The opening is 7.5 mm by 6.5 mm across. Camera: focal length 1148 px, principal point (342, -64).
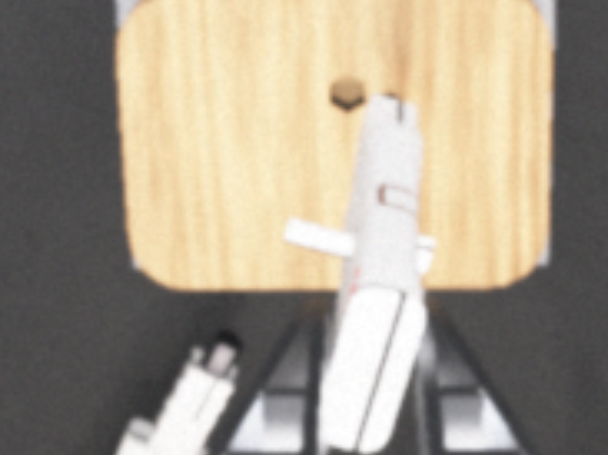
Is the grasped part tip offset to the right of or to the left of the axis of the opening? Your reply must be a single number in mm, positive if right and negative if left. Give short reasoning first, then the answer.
Leading end at (387, 109), opening at (347, 93)
Gap along the axis ≈ 4.6 mm
Pushed straight in, it lands at (387, 99)
Its miss has a component of 39.5 px right
Scale that way ≈ 5.71 px/mm
Offset = 39.5 / 5.71 = 6.9 mm
Answer: 6.9

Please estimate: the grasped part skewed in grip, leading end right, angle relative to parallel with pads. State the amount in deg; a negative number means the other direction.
3

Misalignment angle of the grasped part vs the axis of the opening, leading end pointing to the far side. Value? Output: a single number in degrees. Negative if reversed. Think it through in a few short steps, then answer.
If it were straight, the grasped part would be seen about 22° from end-on
It's seen about 22° from end-on
Its back end leans 22 - 22 = 0°
Answer: 0

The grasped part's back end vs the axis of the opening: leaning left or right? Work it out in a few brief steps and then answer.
Leading end at (387, 109)
50 mm back along its center line: (377, 255)
If it were straight, that would be at (396, 253)
The difference has a component of 18.8 px left
At about 7.76 px/mm, that's 18.8 / 7.76 = 2.4 mm
Its back end leans asin(2.4 / 50) = 3° that way, so its leading end points right
Answer: left

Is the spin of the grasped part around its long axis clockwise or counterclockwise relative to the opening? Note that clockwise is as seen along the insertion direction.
clockwise

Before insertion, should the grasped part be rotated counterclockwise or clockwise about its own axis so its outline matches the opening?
counterclockwise
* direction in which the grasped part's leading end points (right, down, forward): [0.07, -0.23, 0.97]
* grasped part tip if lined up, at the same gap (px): (347, 103)
